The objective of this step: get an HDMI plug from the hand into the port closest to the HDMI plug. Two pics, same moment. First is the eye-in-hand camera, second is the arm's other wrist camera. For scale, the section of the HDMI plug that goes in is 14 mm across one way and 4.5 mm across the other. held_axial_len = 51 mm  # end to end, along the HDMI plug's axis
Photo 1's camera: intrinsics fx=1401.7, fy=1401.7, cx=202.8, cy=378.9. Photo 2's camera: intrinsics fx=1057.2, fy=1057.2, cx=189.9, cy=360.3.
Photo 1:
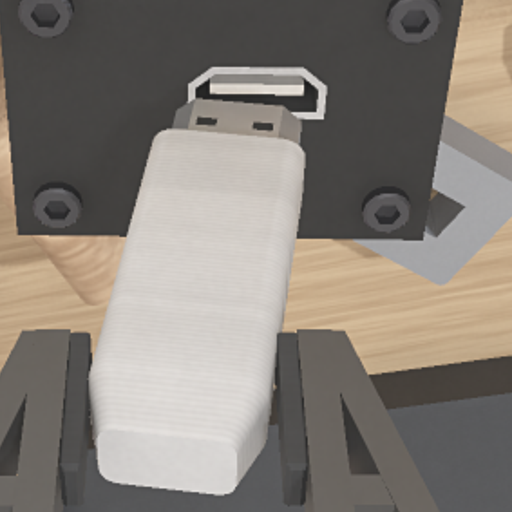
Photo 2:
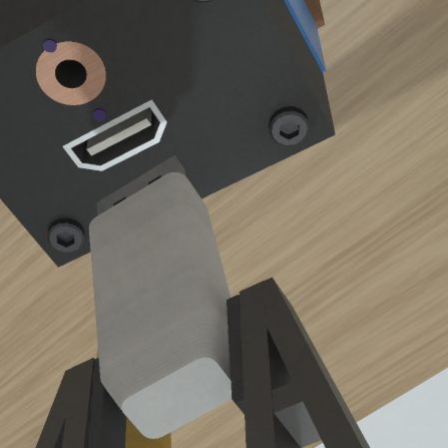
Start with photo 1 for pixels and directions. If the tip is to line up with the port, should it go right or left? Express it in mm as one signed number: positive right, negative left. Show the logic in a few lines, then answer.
Tip at (239,117), port at (257,93)
Gap along the axis ≈ 10.9 mm
Pushed straight in, it lands at (236,66)
Its miss has a component of 19.0 px left
Scale that way ≈ 8.47 px/mm
Offset = 19.0 / 8.47 = 2.2 mm
Answer: +2.2

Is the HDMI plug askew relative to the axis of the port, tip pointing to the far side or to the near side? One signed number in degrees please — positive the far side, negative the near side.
-2

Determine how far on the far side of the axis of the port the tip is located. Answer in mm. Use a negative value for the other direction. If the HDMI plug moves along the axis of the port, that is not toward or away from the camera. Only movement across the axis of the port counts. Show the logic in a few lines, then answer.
Photo 1: tip at (239,117), port at (257,93)
Photo 2: tip at (143,189), port at (118,140)
Let g be the gap along the axis, d the offset away from photo 1's camera, and s the offset to the right in photo 1
s ≈ -2.2 mm
In photo 1 it looks 2.5 mm out along the axis: 0.53 g + 0.84 d + 0.01 s = 2.5
In photo 2 it looks 7.0 mm out along the axis: 0.53 g - 0.63 d + 0.56 s = 7.0
Solving: g = 10.9 mm, d = -3.9 mm
Answer: -3.9

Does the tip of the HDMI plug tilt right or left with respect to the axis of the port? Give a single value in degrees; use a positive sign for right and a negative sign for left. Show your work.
Tip at (239,117)
50 mm back along its center line: (168,456)
If it were straight, that would be at (255,441)
The difference has a component of 89.2 px left
At about 11.52 px/mm, that's 89.2 / 11.52 = 7.7 mm
Its tail end leans asin(7.7 / 50) = 9° that way, so its tip points right
Answer: +9
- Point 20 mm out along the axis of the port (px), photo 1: (264,193)
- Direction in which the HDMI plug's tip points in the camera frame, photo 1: [0.14, -0.72, 0.68]
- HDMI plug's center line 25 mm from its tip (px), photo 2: (158,277)
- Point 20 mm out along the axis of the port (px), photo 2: (113,215)
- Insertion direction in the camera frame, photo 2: [-0.01, -0.69, 0.72]
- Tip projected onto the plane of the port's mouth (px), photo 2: (144,150)

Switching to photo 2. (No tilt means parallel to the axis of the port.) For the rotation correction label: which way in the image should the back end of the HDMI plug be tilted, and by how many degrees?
Left, 5°

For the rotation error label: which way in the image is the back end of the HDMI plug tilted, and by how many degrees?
Right, 5°

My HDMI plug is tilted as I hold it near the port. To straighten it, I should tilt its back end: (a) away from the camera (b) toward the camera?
a

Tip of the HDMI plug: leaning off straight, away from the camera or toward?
Away
